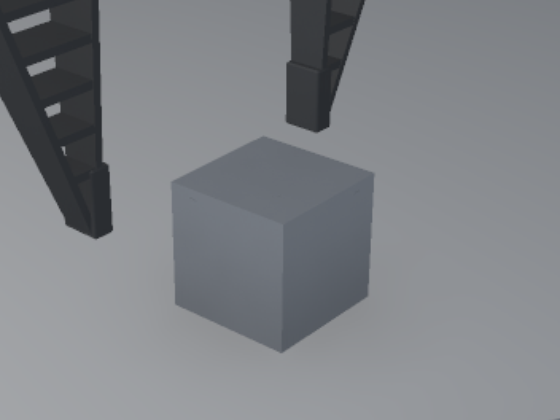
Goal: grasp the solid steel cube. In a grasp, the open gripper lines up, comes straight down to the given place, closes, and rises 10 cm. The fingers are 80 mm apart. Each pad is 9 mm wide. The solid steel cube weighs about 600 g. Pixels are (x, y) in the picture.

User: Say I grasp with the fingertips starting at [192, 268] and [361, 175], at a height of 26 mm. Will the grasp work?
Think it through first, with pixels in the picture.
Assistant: Way in: clear.
The fingers overlap it by 16 mm from their tips.
Width at the pads: 42 mm
Once gripped, the pads press on it head-on.
Weight: about 600 g
Center of mass: [272, 240], 1 mm horizontally from the middle of where it's gripped
The pads can hold that.
Answer: Yes
